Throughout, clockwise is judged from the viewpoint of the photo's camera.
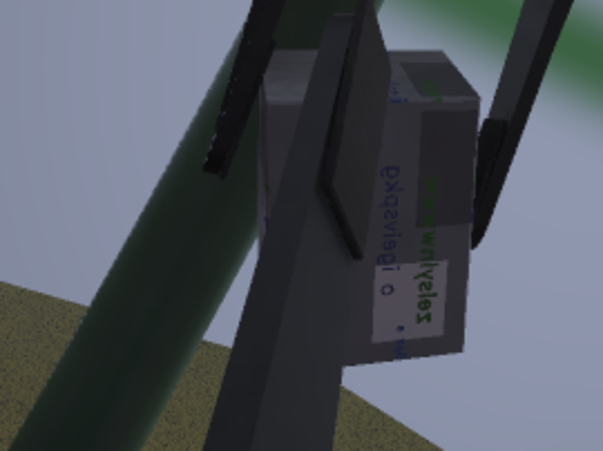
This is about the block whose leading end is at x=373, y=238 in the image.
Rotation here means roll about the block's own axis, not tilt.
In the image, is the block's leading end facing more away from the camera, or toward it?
Toward
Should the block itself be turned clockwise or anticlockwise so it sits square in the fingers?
Clockwise
